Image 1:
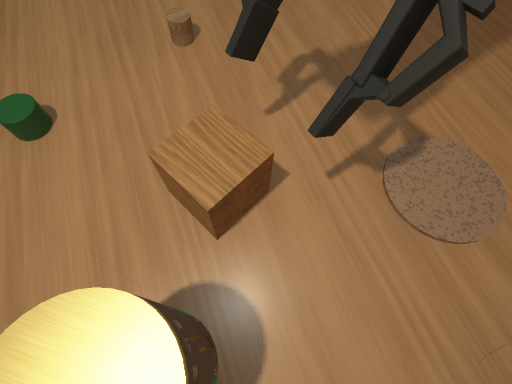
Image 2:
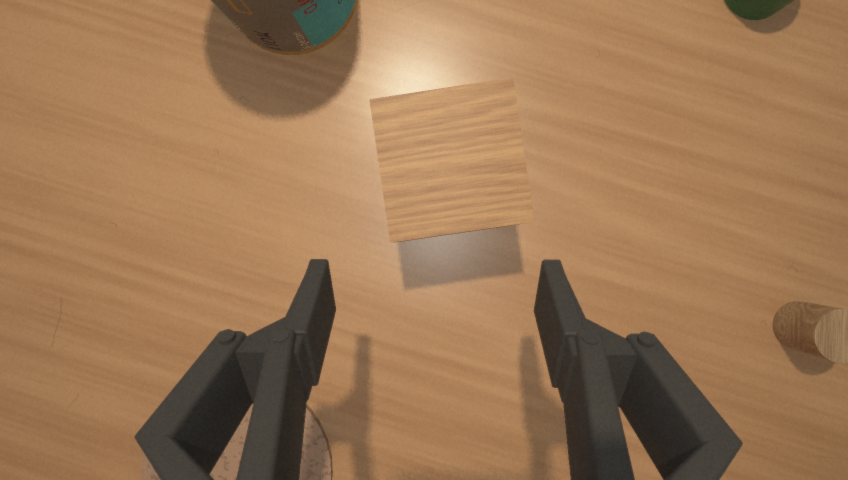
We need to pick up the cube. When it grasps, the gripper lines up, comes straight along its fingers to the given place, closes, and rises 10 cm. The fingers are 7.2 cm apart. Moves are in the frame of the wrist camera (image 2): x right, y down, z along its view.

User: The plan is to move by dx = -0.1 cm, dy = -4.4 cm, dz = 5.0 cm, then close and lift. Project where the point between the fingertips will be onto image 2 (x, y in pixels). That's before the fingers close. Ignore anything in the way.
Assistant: (429, 178)

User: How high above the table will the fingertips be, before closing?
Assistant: 4.1 cm

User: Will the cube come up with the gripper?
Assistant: No.

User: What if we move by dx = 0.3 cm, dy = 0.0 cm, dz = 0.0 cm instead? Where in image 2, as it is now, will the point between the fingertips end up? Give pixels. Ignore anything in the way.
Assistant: (442, 285)

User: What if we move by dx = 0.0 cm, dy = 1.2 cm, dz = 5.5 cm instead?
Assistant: (431, 300)

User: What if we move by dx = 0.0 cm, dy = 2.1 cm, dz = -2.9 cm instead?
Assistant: (436, 368)

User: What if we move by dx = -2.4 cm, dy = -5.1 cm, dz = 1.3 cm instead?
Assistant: (371, 147)

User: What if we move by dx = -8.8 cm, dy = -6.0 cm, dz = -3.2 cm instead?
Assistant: (126, 87)

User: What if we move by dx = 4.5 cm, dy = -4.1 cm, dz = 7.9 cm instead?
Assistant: (518, 191)

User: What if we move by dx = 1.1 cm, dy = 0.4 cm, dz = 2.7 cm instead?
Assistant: (460, 289)

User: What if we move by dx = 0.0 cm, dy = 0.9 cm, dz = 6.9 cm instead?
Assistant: (431, 291)
